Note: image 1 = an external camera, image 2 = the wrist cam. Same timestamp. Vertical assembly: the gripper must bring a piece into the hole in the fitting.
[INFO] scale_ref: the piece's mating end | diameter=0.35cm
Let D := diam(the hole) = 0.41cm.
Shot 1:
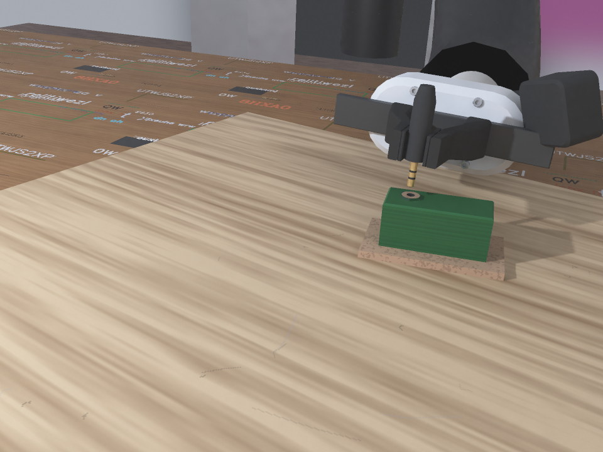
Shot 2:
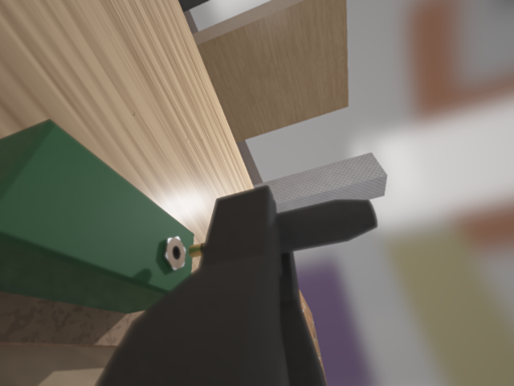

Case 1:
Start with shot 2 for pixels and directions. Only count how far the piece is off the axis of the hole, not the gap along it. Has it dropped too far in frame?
Yes
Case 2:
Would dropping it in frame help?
No
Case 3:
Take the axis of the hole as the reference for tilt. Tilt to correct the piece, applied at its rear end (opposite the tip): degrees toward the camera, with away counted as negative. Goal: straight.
-3°
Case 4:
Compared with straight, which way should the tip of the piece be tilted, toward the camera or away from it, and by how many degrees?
Toward the camera, 3°
